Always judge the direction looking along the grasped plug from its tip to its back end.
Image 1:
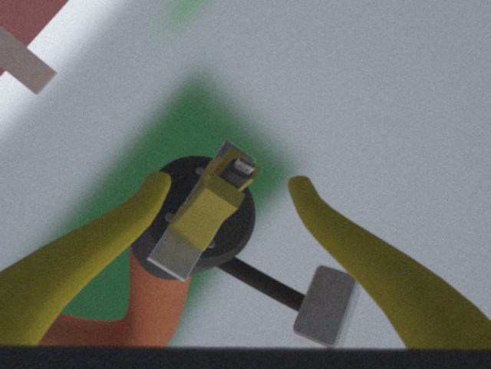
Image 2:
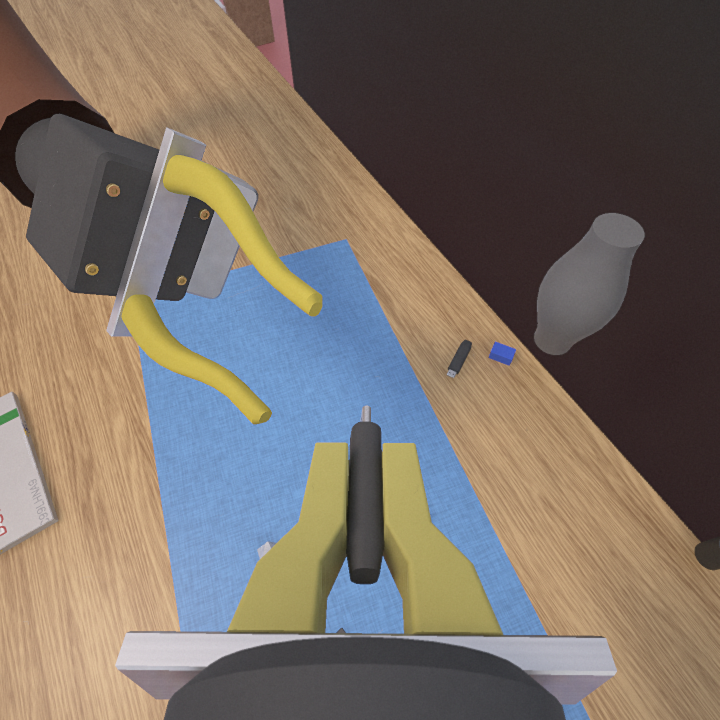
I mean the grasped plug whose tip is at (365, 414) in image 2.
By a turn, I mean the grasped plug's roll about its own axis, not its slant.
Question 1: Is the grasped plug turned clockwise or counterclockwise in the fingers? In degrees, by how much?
counterclockwise, 6.7°

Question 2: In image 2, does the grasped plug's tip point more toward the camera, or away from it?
away
